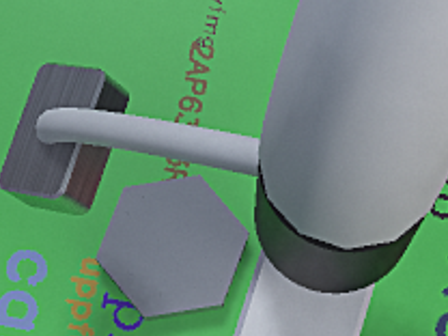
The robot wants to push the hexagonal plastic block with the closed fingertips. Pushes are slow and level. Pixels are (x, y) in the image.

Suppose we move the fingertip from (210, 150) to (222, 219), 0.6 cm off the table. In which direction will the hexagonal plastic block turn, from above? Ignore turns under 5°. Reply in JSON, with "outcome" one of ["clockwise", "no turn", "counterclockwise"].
{"outcome": "clockwise"}
